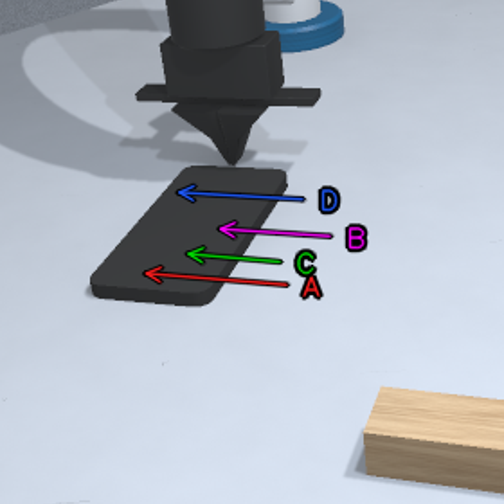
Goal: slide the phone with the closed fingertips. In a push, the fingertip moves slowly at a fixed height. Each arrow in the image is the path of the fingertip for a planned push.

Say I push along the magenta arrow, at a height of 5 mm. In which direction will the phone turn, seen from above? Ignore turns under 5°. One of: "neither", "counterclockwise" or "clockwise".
neither
